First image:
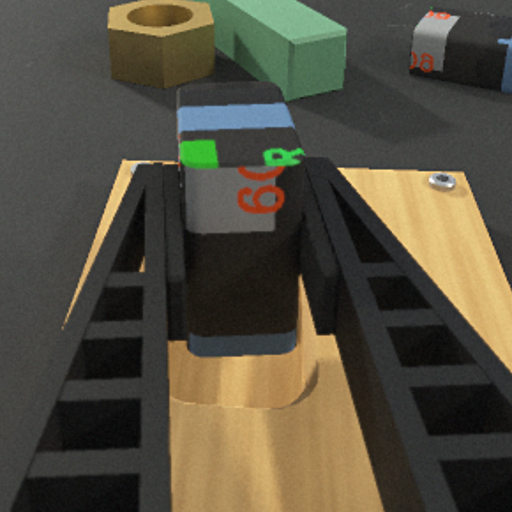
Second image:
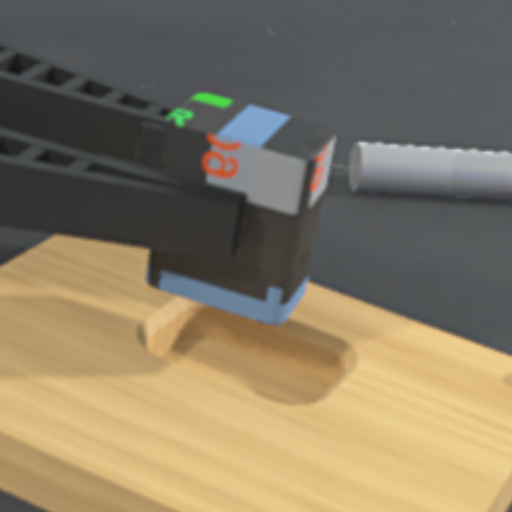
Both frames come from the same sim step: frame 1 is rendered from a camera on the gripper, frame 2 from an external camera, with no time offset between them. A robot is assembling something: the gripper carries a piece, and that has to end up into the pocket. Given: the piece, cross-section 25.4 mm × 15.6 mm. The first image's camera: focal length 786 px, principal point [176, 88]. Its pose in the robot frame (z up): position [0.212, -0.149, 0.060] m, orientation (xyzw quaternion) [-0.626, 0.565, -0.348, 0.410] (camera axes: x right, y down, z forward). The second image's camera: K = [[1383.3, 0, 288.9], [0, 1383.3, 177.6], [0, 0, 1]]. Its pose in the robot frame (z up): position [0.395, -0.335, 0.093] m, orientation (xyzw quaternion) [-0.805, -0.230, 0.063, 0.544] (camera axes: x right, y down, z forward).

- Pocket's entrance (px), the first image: [234, 320]
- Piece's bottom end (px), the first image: [234, 299]
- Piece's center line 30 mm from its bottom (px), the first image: [235, 123]
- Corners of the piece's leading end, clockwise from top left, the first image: [184, 253], [271, 249], [295, 354], [190, 358]
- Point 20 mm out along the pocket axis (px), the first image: [234, 218]
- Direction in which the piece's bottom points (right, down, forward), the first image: [0.03, 0.91, 0.41]
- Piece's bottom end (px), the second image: [225, 288]
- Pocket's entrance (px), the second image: [248, 344]
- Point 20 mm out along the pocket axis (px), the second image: [264, 242]
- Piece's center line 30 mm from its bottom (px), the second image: [252, 128]
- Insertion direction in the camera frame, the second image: [-0.15, 0.90, 0.40]
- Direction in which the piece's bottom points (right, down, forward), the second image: [-0.16, 0.90, 0.40]
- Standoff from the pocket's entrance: 9 mm
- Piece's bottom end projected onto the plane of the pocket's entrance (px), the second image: [218, 334]
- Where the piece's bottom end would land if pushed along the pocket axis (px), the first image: [234, 345]

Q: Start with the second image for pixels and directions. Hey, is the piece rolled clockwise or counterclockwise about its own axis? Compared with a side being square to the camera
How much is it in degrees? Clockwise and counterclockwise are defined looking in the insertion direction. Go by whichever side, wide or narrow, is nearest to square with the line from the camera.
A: Clockwise, 16°

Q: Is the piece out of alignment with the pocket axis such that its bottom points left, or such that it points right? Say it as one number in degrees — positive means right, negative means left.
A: -1

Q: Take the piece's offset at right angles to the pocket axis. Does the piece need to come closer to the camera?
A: Yes.

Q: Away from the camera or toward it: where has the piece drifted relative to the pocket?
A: Away from it

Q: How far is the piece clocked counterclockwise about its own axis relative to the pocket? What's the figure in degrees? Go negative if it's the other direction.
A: 8

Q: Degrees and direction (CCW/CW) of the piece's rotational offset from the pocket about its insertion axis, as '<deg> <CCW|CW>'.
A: 8 CCW
